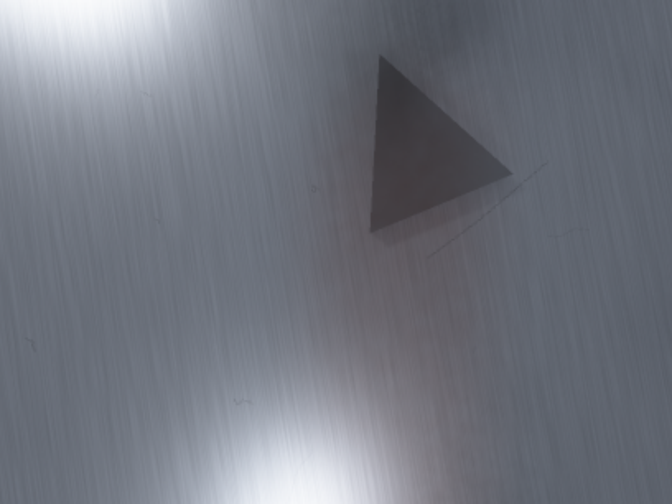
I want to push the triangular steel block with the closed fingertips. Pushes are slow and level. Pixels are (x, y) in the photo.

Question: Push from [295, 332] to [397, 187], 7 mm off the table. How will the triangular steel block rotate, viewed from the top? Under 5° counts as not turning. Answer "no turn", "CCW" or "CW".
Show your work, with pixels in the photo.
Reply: In the photo, it goes mostly up.
The center of mass is at [420, 154].
The push's line passes through the center of mass.
Pushing up, through the center of mass, slides it with almost no turn.
Answer: no turn
